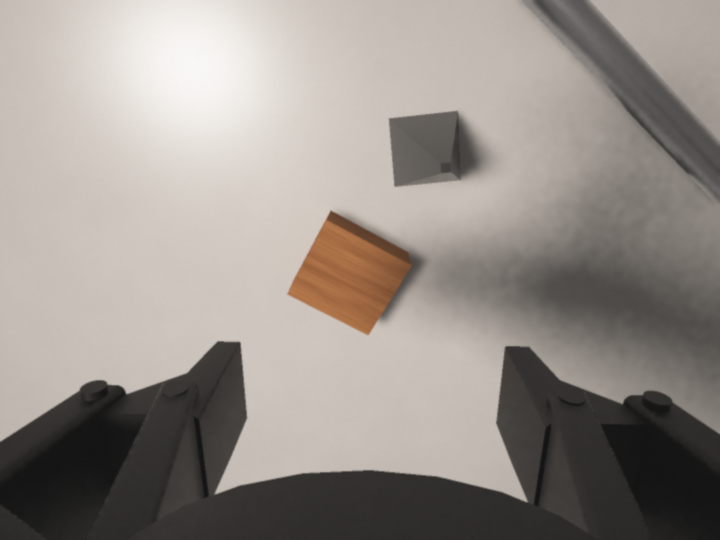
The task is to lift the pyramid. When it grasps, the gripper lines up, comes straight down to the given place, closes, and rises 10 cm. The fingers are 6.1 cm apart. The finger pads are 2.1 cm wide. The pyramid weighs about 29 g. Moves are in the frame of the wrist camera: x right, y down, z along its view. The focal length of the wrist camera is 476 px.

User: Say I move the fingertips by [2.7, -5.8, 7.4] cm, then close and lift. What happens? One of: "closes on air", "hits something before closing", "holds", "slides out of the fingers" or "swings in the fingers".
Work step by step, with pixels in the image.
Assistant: Open fingertips: [359, 191] and [514, 192]
Their height above the table: 6.1 cm
Way in: clear.
The fingers overlap it by 1.3 cm from their tips.
Width at the pads: 0.8 cm
Once gripped, the pads press on it about 15° from head-on.
Weight: about 29 g
Center of mass: [429, 153], 0.3 cm horizontally from the middle of where it's gripped
The pads can hold that.
Answer: holds
